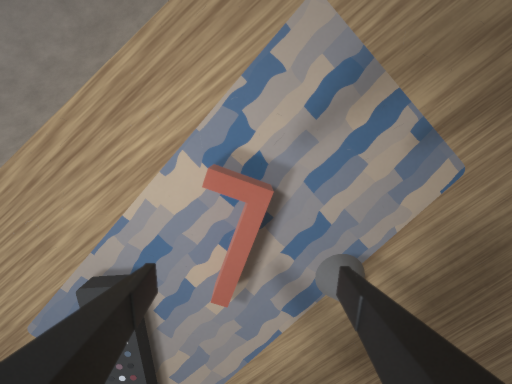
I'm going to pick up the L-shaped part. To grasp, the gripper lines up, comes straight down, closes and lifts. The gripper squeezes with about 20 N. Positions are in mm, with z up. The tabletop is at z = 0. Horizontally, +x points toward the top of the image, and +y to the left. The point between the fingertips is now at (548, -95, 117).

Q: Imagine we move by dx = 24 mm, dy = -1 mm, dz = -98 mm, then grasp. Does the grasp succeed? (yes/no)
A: yes
